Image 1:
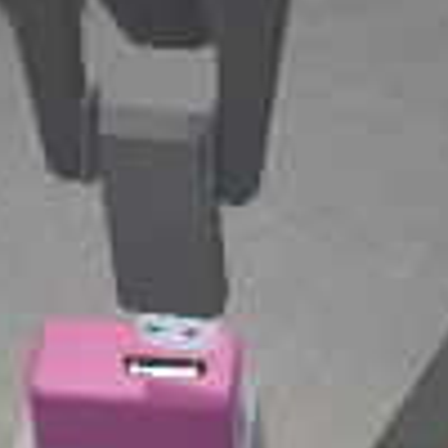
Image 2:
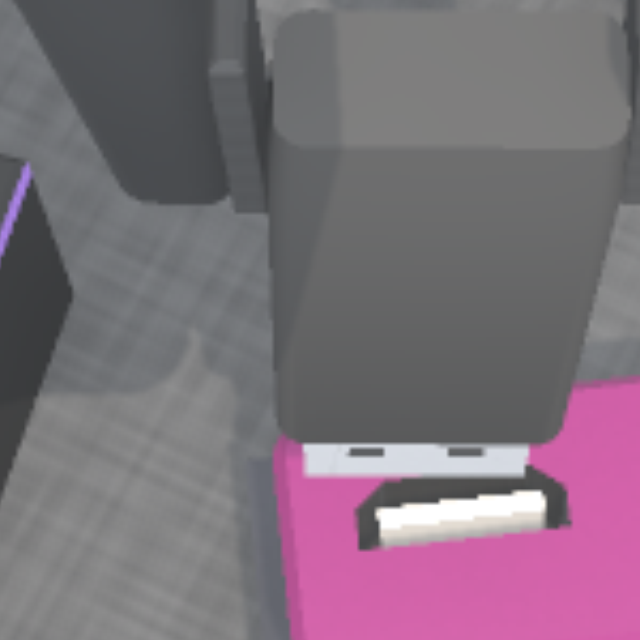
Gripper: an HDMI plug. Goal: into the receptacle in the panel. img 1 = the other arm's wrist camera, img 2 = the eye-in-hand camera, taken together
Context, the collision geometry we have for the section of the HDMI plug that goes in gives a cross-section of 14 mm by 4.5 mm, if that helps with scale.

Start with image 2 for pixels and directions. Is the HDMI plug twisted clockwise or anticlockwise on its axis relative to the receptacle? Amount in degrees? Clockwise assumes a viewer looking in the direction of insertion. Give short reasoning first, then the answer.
Across its tip, its midline runs from [304, 443] to [522, 445]
Matched to the receptacle, that would run from [305, 454] to [521, 433]
So it's rolled about 6° clockwise
So: 6 deg clockwise

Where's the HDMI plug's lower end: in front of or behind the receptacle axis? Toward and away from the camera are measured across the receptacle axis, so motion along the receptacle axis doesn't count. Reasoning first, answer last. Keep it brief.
Image 2: tip at [413, 444], receptacle at [460, 505]
Image 1: tip at [178, 339], receptacle at [164, 367]
Let g be the gap along the axis, d the offset away from image 2's camera, and s the offset to the right in image 2
s ≈ -3.0 mm
In image 2 it looks 3.9 mm out along the axis: 0.34 g + 0.94 d + 0.03 s = 3.9
In image 1 it looks 4.5 mm out along the axis: 0.69 g - 0.69 d + 0.19 s = 4.5
Solving: g = 8.5 mm, d = 1.2 mm
So: Behind

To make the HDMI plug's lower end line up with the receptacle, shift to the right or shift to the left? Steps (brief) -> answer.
Tip at [413, 444], receptacle at [460, 505]
Gap along the axis ≈ 8.5 mm
Pushed straight in, it lands at [415, 490]
Its miss has a component of 44.8 px to the left
Scale that way ≈ 14.84 px/mm
Offset = 44.8 / 14.84 = 3.0 mm
So: Right

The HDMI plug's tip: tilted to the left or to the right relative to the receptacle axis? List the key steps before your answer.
Tip at [413, 444]
30 mm back along its center line: [434, 233]
If it were straight, that would be at [402, 236]
The difference has a component of 32.4 px to the right
At about 19.02 px/mm, that's 32.4 / 19.02 = 1.7 mm
Its back end leans asin(1.7 / 30) = 3° that way, so its tip points to the left
So: Left
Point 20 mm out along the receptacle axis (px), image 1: [160, 282]
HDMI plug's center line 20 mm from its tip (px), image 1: [167, 251]
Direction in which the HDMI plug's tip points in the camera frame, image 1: [0.03, 0.72, 0.69]
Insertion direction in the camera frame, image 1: [-0.02, 0.72, 0.70]
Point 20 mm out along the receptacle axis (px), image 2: [460, 390]
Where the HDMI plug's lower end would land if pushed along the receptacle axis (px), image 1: [180, 375]
